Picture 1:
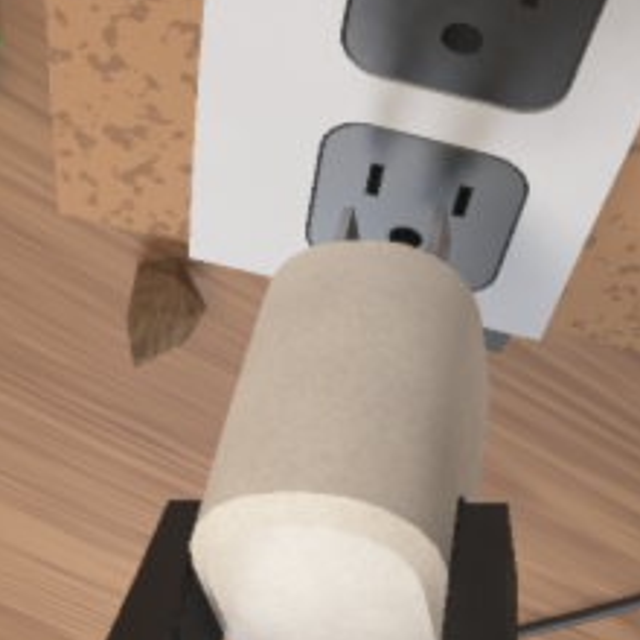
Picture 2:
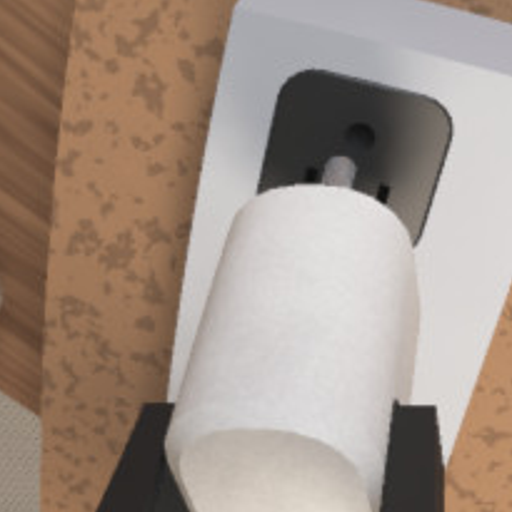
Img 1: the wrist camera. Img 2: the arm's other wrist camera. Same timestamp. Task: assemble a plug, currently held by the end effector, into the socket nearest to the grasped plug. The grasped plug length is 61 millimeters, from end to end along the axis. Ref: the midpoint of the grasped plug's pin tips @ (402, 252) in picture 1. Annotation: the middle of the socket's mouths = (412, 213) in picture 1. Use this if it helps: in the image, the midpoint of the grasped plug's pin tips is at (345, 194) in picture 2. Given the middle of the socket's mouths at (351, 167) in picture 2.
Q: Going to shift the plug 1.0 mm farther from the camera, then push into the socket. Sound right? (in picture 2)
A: No. That move goes the wrong way. Tilt the plug's rear end 12.1° closer to the camera, pivoting on its leading end. Twist it 18.6° clockwise, as seen from its rear end. Shift the plug 1.0 mm closer to the camera. Then slide it straight in.
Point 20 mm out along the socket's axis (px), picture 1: (385, 326)
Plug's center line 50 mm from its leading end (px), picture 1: (341, 538)
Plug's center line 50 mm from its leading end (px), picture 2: (294, 438)
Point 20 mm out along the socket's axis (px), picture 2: (338, 225)
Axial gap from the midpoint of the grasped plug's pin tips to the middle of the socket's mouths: 8.0 mm
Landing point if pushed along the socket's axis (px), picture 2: (350, 172)
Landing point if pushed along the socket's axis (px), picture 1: (412, 209)

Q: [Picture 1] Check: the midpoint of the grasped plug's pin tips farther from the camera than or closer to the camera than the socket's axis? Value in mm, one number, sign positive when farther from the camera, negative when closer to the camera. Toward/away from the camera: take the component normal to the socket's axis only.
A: -1.0

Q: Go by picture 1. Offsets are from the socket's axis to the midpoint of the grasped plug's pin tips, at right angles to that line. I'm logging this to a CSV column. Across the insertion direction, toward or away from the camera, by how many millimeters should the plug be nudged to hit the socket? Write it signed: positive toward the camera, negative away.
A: -1.0
